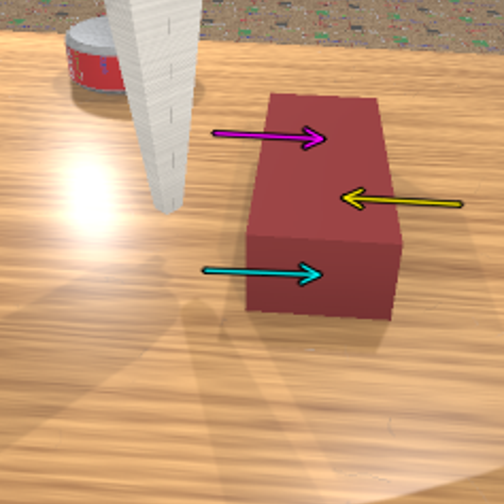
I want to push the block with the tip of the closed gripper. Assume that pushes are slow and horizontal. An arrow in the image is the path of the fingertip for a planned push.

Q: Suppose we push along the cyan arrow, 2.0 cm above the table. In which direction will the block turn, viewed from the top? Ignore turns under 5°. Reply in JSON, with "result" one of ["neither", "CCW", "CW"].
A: {"result": "CCW"}
